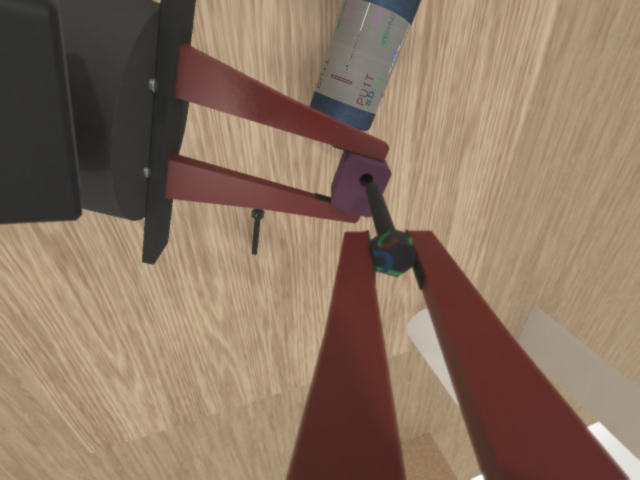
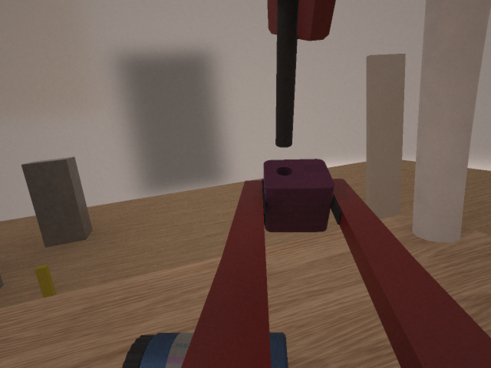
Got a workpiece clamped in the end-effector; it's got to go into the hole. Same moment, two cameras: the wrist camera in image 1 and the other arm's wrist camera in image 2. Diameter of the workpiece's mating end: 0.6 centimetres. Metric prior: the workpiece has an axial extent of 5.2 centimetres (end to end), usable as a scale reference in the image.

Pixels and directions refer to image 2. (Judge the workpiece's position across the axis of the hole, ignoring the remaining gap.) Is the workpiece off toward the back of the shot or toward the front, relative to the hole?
Toward the back
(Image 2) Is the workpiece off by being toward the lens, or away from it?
Away from the lens, 1.4 mm.
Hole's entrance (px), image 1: [366, 180]
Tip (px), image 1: [372, 189]
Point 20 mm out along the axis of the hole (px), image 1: [370, 198]
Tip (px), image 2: [283, 144]
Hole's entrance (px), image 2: [284, 171]
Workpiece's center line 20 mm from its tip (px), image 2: [285, 87]
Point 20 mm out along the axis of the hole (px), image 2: [286, 120]
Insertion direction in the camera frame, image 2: [0.05, 0.83, 0.55]
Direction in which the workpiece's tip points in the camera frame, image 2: [0.06, 0.84, 0.54]
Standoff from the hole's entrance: 10.6 mm
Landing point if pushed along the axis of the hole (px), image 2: [282, 169]
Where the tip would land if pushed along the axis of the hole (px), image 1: [370, 180]
